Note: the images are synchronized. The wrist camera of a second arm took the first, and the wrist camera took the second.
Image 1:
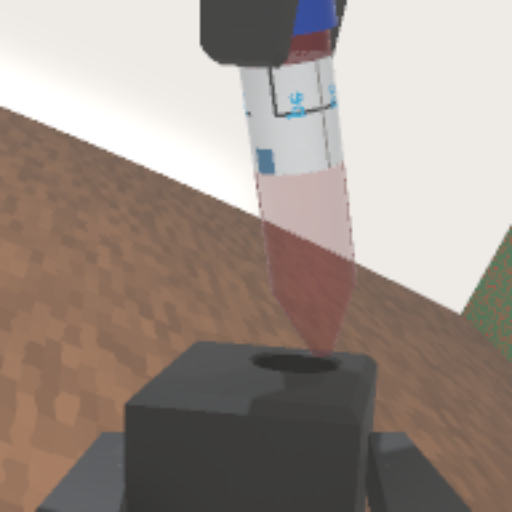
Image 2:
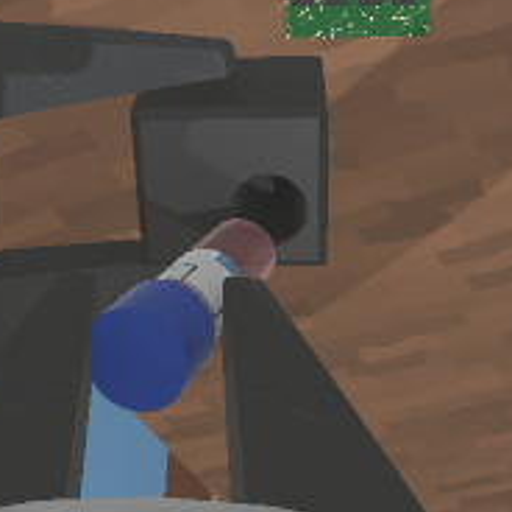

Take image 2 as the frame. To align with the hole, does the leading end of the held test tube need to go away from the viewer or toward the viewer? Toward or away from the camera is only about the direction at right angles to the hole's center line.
Toward
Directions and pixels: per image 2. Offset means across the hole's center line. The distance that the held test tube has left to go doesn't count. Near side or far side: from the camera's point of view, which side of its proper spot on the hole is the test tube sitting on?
Far side
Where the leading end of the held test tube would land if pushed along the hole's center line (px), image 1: (321, 366)
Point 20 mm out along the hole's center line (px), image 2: (266, 256)
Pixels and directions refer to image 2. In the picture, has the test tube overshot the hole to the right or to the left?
It has overshot to the left.
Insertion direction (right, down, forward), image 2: [0.12, -0.48, 0.87]
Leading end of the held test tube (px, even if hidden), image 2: (258, 235)
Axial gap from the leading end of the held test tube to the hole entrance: 2.2 mm
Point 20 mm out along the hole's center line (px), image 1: (302, 234)
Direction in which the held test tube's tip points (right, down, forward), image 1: [0.14, 0.85, 0.52]
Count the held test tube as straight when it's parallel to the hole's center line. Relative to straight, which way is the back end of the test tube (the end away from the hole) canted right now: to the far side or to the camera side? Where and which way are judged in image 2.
Camera side
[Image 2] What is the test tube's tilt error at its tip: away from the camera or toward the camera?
The tip is off by 6.7° away from the camera.
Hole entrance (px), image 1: (296, 361)
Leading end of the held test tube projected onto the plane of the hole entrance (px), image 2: (258, 230)
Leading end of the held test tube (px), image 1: (321, 352)
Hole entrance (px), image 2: (268, 210)
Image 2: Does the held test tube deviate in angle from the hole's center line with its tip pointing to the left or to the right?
Right
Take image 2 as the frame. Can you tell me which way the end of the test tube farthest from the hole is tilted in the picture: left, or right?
Left
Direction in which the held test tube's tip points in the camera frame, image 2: [0.36, -0.34, 0.87]
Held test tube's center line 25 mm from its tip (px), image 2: (217, 276)
